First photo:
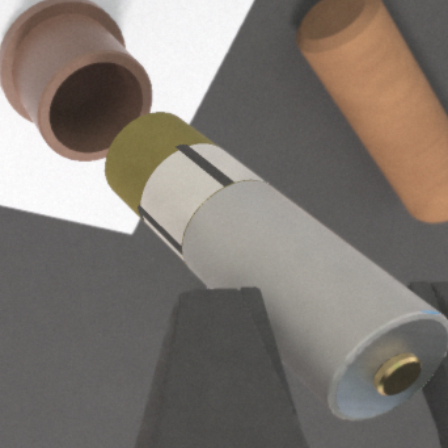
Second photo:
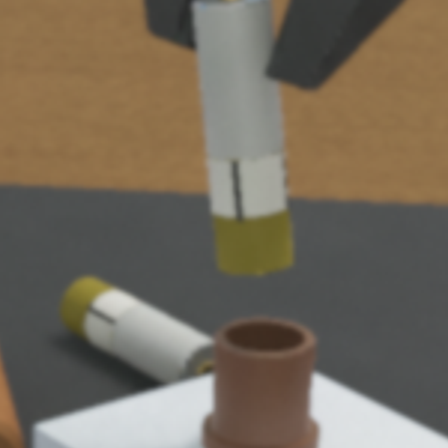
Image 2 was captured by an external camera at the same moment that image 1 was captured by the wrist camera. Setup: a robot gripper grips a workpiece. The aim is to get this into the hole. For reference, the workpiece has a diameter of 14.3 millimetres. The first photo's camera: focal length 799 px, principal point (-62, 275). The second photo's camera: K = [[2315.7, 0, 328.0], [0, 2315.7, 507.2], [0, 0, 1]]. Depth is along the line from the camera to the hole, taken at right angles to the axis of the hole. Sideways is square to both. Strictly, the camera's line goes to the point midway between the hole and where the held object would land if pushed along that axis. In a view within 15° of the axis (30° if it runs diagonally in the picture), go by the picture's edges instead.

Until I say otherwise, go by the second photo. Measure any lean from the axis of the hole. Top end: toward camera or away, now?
away
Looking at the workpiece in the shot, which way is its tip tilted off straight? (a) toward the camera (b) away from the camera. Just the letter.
a
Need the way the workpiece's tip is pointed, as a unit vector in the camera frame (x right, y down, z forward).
[0.07, 0.92, 0.38]
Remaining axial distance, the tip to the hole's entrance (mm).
13 mm
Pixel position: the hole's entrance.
(265, 336)
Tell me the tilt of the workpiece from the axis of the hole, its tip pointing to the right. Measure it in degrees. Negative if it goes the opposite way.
7
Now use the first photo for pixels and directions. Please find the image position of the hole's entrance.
(96, 109)
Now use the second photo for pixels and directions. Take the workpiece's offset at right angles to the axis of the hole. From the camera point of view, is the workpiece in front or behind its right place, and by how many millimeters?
Behind, 4 mm
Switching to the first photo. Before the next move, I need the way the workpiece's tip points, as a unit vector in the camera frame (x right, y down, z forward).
[-0.29, -0.55, 0.78]
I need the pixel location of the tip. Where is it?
(146, 155)
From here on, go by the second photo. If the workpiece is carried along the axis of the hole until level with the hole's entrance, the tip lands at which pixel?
(253, 328)
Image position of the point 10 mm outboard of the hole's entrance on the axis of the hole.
(267, 287)
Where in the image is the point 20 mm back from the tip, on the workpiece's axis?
(246, 161)
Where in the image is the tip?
(255, 265)
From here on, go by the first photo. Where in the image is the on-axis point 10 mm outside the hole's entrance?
(116, 135)
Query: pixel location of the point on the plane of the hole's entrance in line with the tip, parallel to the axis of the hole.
(118, 120)
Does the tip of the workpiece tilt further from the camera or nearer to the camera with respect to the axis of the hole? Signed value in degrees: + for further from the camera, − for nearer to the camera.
-6
